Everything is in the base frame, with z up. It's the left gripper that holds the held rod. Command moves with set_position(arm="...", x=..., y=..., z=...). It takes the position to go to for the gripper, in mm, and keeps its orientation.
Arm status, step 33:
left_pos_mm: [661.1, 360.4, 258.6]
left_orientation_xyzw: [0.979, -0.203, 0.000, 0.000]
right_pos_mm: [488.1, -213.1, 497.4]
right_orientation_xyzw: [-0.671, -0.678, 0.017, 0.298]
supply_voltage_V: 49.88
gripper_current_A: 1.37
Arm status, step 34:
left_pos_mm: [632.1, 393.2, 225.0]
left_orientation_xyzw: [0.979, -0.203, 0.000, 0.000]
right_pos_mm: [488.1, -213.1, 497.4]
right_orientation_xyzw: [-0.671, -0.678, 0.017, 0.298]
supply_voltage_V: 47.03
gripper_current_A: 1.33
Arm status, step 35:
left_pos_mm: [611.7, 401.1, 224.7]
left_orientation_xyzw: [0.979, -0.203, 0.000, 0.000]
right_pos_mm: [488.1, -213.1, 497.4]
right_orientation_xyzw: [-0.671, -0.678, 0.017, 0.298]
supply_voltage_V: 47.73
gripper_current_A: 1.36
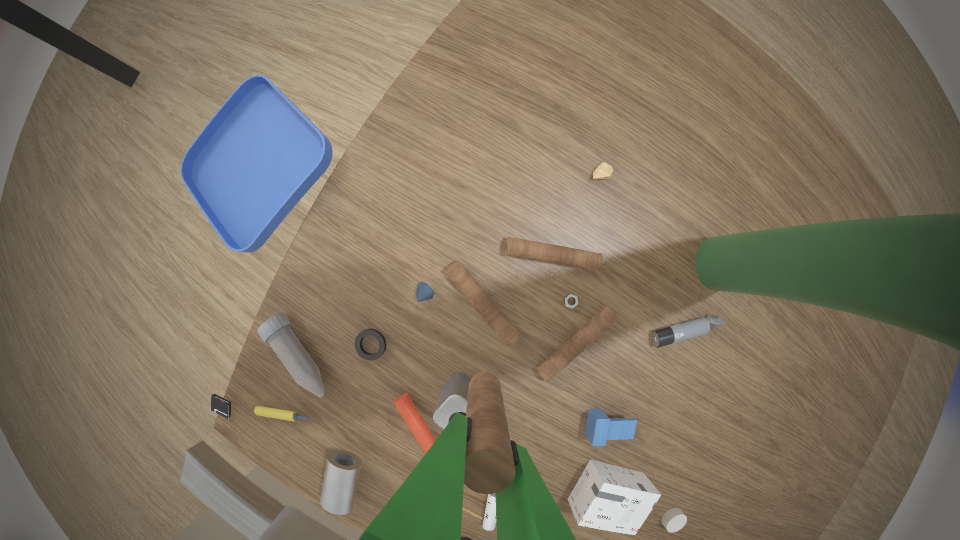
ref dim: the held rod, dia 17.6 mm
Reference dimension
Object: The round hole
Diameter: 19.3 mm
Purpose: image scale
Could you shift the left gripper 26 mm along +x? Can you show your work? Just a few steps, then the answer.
Now at [611.7, 401.1, 224.7]
Move by [26.0, 0.0, 0.0]
x: 611.7 + 26.0 = 637.7
y: 401.1 + 0.0 = 401.1
z: 224.7 + 0.0 = 224.7
=> set_position(arm="left", x=637.7, y=401.1, z=224.7)
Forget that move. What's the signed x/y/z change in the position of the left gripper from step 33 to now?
[-49.4, 40.7, -33.9]
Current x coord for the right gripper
488.1 mm
